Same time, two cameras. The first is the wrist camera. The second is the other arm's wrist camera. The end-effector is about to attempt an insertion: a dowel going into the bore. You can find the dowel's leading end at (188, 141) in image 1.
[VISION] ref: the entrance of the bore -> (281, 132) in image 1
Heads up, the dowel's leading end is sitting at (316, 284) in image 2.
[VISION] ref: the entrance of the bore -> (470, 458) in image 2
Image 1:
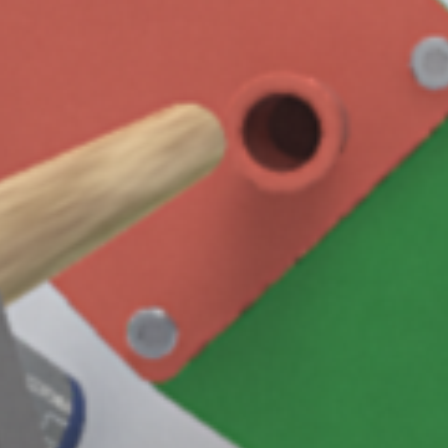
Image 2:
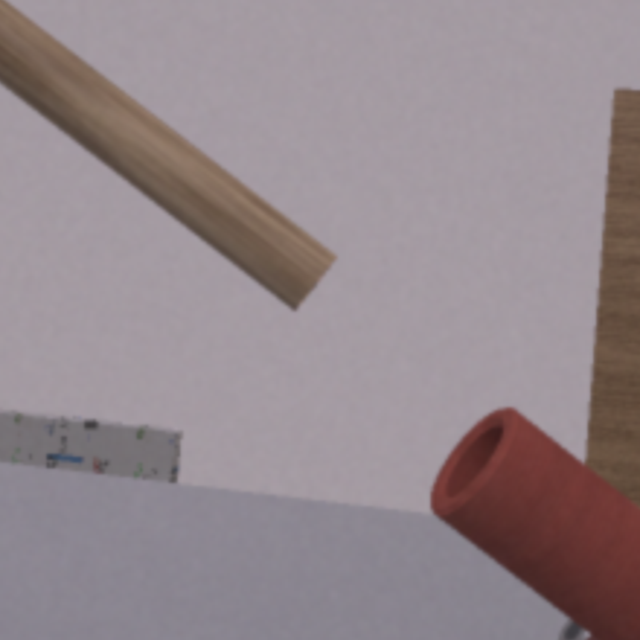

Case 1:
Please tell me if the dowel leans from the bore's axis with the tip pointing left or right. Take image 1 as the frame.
Right
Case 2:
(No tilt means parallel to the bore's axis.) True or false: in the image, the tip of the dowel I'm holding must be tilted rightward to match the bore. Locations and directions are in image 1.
False
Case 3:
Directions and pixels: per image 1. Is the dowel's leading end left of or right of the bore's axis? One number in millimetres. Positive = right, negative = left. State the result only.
-6.0
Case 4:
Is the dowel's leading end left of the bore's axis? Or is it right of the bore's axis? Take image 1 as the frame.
Left
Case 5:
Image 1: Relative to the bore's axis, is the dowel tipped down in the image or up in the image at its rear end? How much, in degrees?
Down, 7 deg
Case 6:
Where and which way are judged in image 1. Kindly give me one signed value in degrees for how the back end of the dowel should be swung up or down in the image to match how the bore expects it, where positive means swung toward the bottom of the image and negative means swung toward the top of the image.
-7°
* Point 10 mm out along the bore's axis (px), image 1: (272, 135)
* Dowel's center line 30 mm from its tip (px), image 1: (42, 221)
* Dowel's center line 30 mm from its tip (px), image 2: (45, 74)
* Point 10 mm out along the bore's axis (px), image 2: (380, 387)
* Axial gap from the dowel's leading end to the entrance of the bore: 19.0 mm
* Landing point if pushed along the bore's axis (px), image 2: (481, 414)
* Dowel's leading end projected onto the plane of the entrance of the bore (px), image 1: (216, 135)
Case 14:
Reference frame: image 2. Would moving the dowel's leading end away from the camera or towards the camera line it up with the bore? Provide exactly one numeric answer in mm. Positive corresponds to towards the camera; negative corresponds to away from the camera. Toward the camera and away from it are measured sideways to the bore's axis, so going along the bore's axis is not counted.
4.9
